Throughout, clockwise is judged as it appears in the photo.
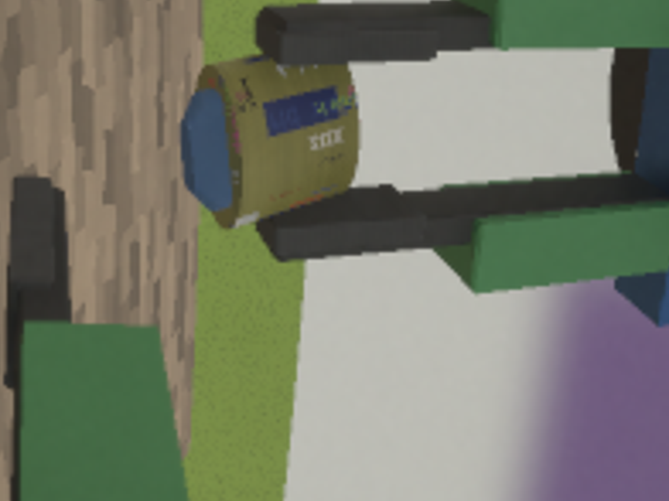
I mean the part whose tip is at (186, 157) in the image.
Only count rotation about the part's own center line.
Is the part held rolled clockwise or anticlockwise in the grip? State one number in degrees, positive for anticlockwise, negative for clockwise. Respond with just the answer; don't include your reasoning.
9
